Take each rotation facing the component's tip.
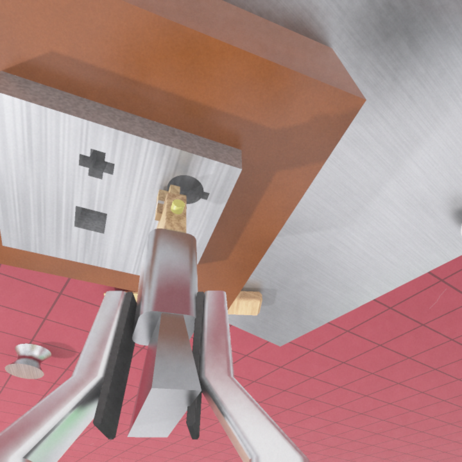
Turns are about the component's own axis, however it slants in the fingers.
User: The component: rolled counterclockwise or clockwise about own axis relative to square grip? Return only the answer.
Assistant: Counterclockwise
